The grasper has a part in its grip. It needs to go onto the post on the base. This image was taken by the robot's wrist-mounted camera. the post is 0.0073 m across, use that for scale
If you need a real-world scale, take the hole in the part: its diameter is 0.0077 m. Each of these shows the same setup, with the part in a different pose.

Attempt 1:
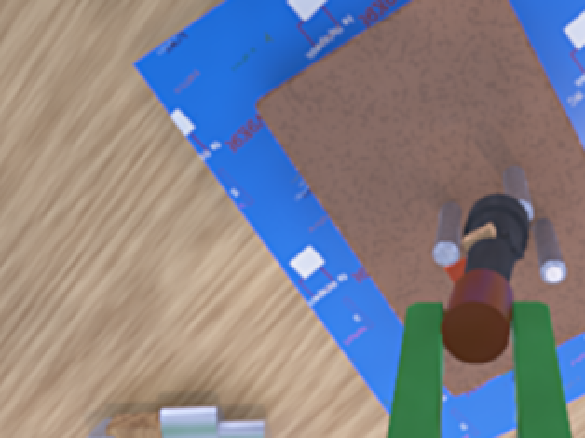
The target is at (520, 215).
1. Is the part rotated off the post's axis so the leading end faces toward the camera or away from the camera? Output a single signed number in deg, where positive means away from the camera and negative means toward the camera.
+1
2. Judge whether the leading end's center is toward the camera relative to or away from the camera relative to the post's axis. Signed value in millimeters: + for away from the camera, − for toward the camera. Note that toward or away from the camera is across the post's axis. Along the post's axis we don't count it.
-5
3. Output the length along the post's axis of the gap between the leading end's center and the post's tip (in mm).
21

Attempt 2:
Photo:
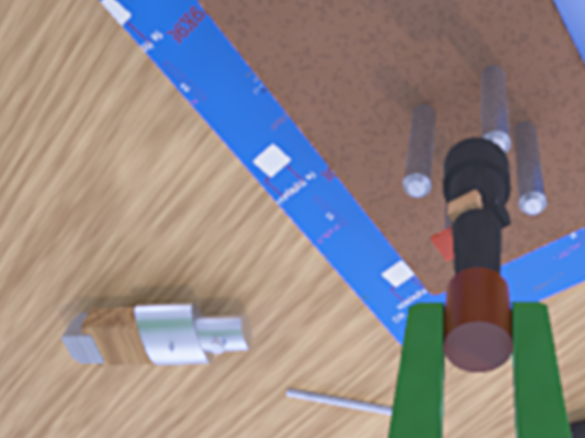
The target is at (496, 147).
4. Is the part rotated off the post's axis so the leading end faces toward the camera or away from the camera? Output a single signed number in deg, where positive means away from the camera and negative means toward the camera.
0
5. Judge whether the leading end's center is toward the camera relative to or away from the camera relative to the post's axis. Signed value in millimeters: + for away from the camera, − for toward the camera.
-2
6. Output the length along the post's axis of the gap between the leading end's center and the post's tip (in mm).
12

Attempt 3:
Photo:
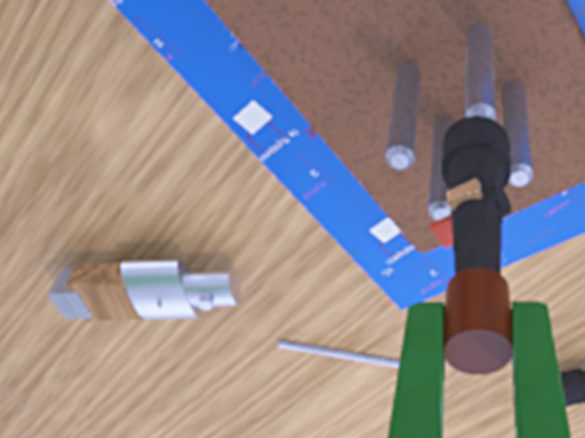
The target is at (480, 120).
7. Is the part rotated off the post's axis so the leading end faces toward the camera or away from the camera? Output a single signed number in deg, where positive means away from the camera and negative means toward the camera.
0
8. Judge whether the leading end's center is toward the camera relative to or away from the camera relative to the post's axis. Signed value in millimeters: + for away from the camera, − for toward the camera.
-1
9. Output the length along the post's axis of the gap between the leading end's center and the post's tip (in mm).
11

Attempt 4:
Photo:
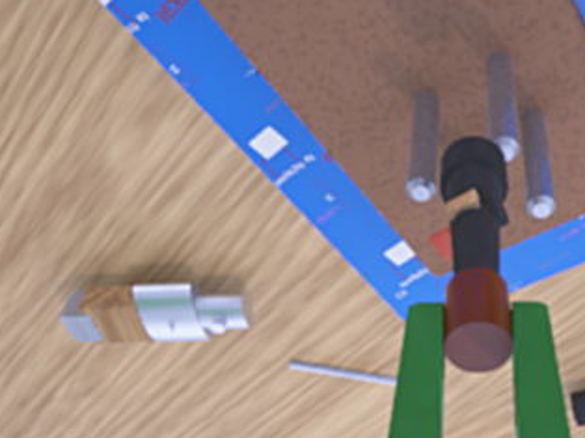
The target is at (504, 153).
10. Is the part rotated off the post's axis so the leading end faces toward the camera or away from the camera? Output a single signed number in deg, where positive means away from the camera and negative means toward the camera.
+6
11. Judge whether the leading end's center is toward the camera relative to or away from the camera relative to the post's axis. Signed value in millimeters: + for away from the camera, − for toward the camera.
0
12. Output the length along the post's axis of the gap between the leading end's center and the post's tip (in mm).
4

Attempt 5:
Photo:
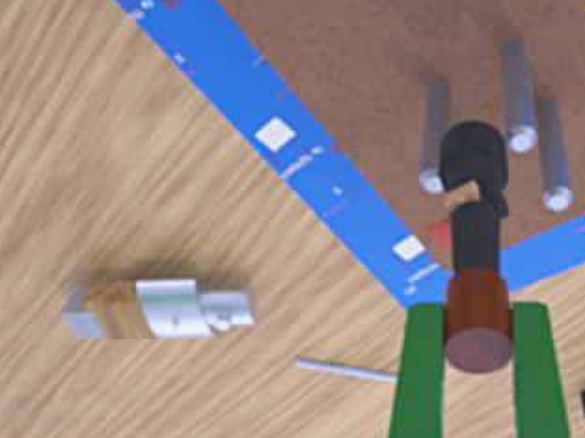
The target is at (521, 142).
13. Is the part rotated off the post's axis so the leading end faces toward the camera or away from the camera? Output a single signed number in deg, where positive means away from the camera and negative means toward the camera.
+1
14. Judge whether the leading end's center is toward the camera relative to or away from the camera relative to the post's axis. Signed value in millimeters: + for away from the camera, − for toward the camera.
+1
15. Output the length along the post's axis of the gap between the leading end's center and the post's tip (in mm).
0

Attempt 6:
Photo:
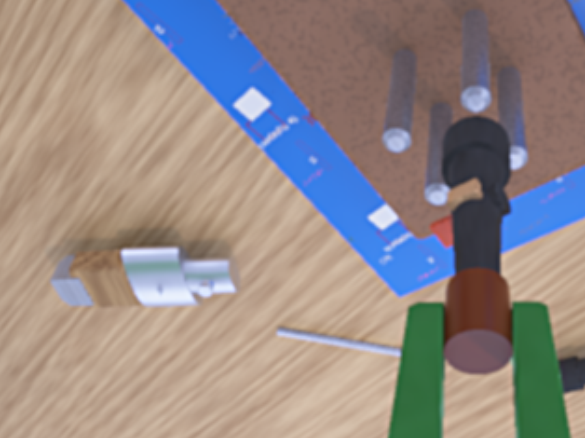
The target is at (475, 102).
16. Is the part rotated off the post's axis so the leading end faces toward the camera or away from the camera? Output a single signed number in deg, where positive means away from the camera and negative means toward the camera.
0
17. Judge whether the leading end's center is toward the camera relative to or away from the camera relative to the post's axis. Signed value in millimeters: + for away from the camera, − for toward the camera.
0
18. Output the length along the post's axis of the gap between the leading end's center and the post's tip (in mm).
18

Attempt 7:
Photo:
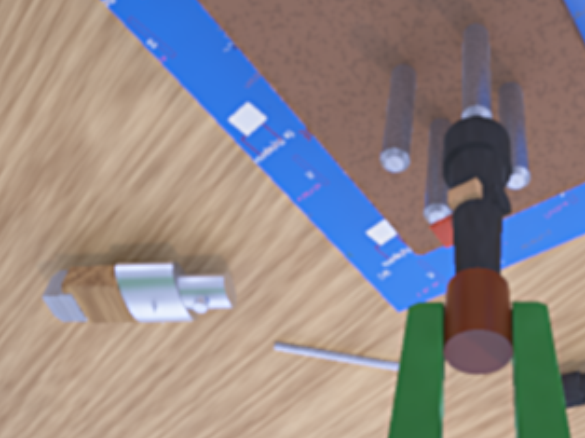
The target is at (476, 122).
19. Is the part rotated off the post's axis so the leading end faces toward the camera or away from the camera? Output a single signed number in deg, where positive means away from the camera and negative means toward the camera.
0
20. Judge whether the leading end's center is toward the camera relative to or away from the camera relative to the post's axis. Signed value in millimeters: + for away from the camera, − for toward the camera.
0
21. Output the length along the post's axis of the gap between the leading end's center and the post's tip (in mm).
9

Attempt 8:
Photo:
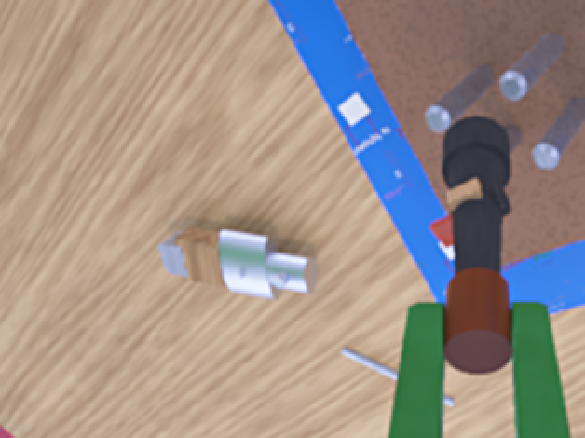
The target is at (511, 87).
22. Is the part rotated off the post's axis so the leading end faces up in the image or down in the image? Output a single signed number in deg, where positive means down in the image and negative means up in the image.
-13
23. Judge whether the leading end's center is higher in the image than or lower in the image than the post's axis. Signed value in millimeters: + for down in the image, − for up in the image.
+6
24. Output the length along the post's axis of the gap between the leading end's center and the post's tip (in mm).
26
